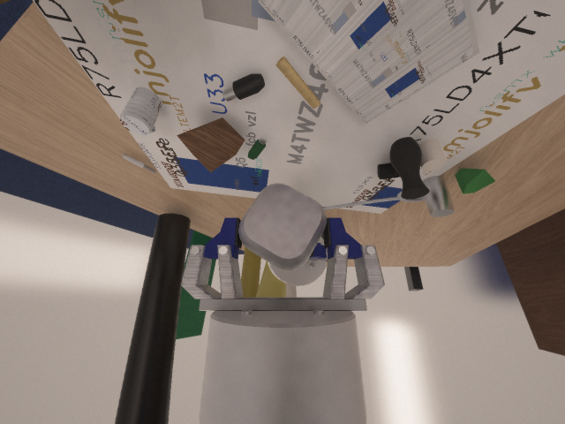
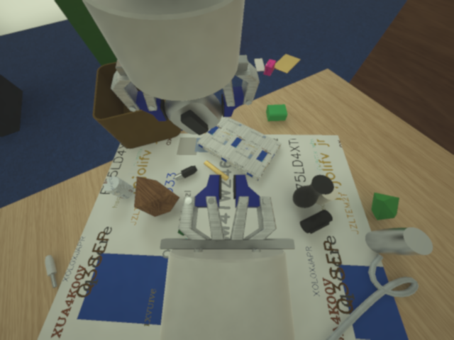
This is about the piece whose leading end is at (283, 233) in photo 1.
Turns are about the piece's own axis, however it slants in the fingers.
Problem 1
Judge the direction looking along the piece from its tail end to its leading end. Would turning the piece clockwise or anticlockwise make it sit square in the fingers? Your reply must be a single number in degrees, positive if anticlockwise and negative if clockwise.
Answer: 31.0
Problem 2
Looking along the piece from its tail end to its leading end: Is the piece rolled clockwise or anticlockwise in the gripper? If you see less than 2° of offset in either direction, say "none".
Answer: clockwise
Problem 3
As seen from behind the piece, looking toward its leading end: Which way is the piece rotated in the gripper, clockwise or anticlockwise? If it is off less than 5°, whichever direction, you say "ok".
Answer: clockwise
